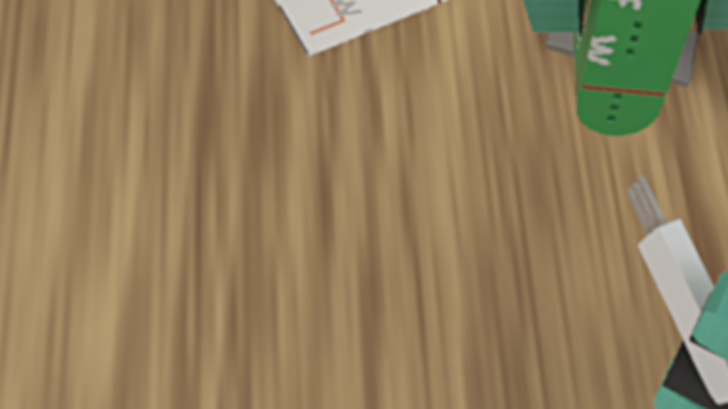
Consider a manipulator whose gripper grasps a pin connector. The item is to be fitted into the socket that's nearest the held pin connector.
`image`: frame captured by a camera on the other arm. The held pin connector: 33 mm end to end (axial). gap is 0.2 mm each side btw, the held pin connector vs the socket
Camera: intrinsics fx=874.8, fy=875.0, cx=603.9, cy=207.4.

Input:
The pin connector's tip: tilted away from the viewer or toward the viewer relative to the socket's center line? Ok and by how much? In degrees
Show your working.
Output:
If it were straight, the pin connector would be seen about 53° from end-on
It's seen about 79° from end-on
Its back end leans 79 - 53 = 26° away from the viewer, so its tip points toward the viewer
=> Toward, 26 deg
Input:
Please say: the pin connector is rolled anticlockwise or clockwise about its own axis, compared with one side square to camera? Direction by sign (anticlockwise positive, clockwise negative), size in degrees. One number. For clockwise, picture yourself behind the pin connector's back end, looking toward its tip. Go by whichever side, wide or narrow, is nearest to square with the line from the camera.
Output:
-27
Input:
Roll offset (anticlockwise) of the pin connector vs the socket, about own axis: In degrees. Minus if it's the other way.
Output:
-3
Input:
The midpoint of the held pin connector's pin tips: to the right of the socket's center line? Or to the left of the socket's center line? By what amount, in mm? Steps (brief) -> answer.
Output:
Tip at (634, 183), socket at (614, 107)
Gap along the axis ≈ 14.4 mm
Pushed straight in, it lands at (627, 109)
Its miss has a component of 13.3 px to the right
Scale that way ≈ 6.51 px/mm
Offset = 13.3 / 6.51 = 2.0 mm
=> Right, 2.0 mm
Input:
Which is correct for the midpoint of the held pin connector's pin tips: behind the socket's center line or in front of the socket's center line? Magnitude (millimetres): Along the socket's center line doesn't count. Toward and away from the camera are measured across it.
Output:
Behind, 0.6 mm
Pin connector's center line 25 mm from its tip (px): (712, 341)
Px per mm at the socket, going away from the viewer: 4.4
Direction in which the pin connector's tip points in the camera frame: [-0.43, -0.89, 0.18]
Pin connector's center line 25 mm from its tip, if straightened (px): (648, 339)
